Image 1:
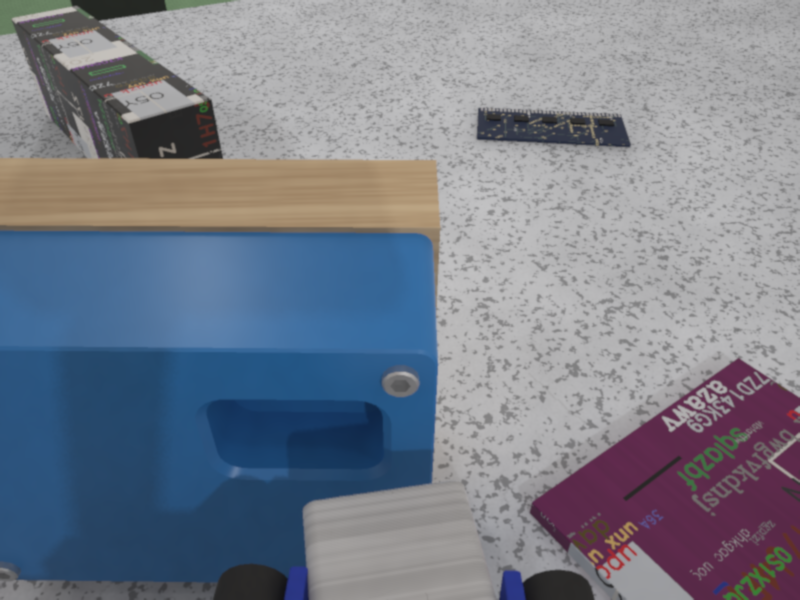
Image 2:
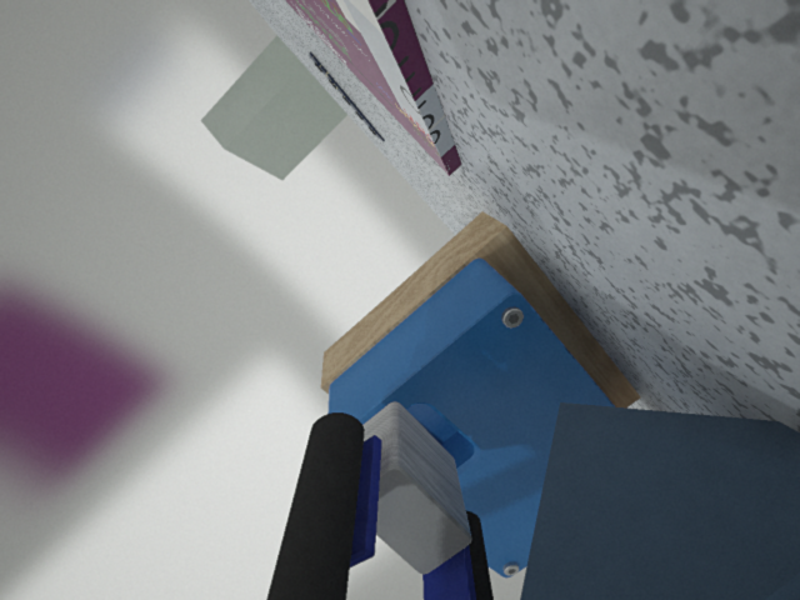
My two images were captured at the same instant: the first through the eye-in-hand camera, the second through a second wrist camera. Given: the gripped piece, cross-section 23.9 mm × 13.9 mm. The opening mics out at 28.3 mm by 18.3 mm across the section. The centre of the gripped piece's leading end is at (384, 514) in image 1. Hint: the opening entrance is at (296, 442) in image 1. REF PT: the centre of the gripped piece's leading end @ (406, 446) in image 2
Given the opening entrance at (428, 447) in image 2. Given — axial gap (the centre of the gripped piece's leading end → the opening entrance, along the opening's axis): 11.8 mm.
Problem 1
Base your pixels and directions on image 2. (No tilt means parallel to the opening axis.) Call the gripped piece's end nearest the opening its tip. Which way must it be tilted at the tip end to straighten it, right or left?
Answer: left
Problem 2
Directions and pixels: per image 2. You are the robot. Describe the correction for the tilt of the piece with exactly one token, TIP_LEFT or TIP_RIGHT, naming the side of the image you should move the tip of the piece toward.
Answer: TIP_LEFT
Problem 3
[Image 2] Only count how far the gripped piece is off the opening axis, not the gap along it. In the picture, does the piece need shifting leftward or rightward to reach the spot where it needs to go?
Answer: It needs shifting rightward.
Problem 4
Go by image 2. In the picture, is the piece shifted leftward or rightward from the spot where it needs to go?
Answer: It's shifted leftward.
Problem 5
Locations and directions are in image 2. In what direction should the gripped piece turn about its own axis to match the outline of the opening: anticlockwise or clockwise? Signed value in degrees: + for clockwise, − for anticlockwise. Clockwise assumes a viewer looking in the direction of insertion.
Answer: -1
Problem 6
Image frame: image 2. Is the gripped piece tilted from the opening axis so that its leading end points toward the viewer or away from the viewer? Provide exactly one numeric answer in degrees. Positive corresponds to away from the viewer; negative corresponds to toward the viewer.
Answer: 9
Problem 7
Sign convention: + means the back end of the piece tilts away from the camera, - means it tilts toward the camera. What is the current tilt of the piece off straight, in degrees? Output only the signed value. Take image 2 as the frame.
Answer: -9
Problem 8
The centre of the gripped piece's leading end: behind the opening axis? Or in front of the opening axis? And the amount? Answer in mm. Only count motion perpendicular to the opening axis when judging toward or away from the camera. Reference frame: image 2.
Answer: In front, 13.6 mm
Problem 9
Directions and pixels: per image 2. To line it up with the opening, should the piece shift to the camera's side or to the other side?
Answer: the other side
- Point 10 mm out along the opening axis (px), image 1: (287, 496)
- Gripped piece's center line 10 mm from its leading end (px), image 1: (395, 577)
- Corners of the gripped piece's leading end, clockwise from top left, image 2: (356, 431), (395, 400), (455, 461), (416, 489)
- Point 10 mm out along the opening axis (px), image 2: (436, 474)
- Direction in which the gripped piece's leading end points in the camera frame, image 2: [-0.01, -0.25, 0.97]
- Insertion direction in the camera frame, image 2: [-0.13, -0.39, 0.91]
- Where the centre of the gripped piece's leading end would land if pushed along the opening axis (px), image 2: (400, 416)
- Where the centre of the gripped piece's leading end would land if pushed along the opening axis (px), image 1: (386, 450)
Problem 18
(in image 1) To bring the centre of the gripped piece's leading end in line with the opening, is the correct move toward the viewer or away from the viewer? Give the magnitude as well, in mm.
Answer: Toward, 0.2 mm
